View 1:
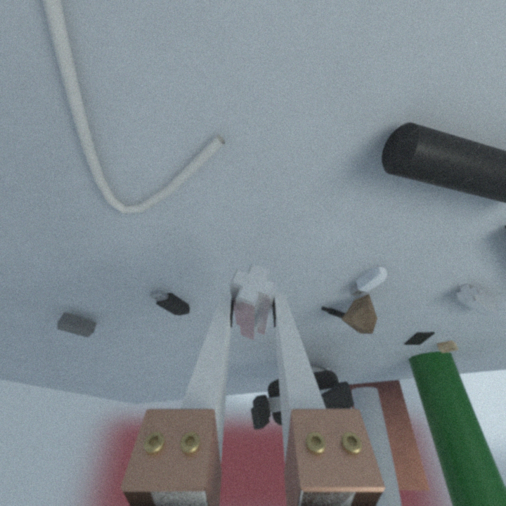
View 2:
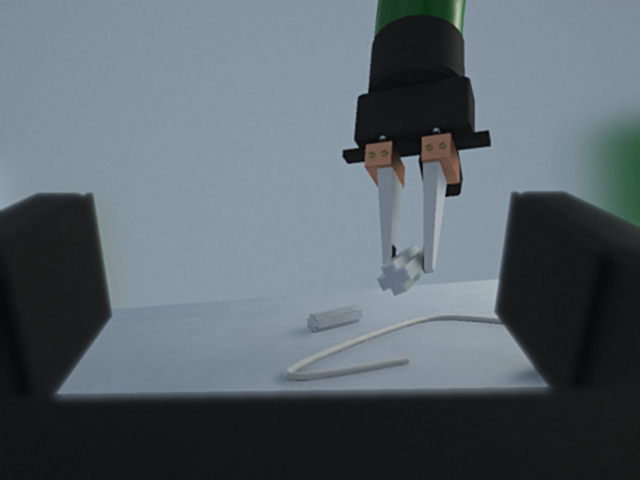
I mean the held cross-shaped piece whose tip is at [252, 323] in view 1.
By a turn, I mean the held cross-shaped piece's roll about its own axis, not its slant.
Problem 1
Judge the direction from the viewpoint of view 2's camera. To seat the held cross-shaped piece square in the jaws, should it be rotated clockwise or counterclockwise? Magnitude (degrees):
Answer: 20.7° clockwise
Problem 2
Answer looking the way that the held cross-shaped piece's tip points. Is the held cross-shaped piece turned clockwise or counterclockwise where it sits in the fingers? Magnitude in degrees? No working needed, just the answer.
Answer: 20.7° clockwise
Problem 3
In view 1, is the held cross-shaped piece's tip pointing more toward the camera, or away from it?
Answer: away
